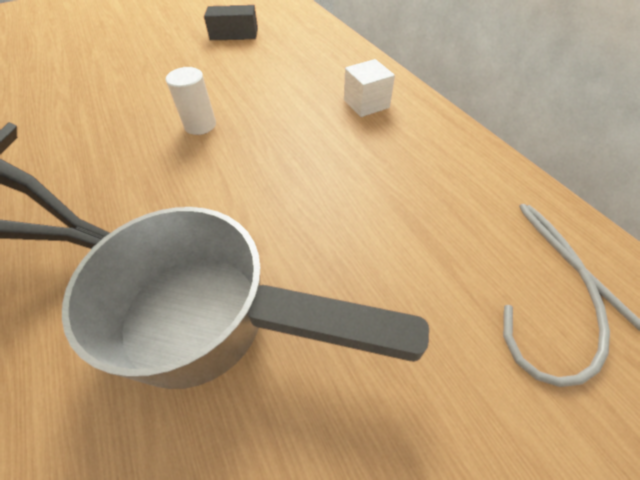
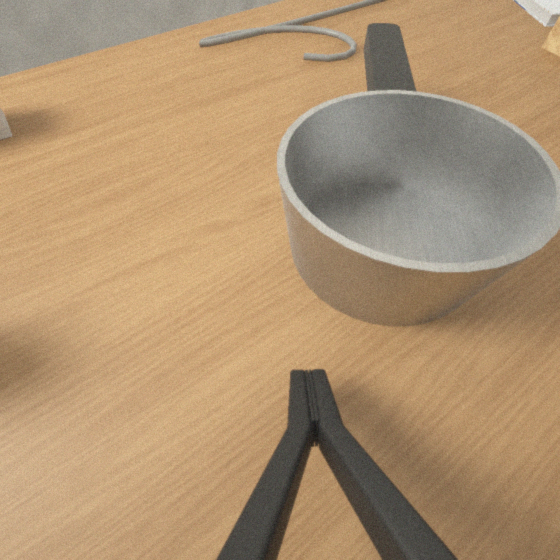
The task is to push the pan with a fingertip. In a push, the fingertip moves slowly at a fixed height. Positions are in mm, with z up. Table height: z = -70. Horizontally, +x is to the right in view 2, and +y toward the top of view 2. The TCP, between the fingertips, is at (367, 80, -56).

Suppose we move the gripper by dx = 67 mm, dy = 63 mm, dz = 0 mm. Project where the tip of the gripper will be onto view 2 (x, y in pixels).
(437, 253)

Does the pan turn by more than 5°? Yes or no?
Yes
